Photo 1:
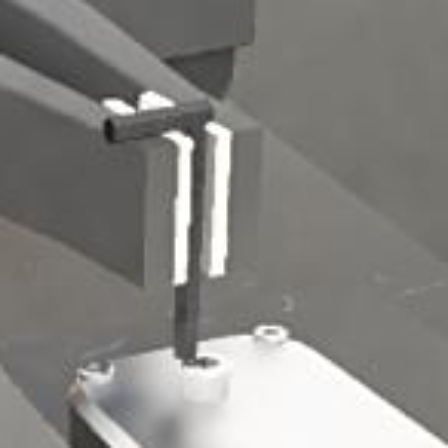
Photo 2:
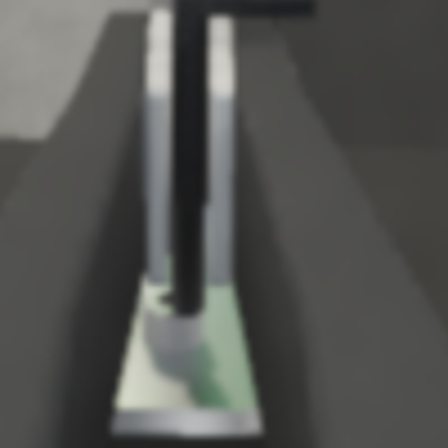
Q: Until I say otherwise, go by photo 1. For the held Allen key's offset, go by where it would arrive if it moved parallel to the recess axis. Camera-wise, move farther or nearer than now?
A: Nearer
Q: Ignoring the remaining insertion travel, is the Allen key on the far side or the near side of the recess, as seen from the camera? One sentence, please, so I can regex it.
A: It is on the far side.
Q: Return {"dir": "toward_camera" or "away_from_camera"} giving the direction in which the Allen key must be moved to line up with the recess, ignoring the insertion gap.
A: {"dir": "toward_camera"}
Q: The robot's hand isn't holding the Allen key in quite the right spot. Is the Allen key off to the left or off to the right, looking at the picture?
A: It's off to the left.
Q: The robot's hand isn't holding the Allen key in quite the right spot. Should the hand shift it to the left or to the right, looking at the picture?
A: It should shift it to the right.
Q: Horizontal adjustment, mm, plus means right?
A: 3 mm
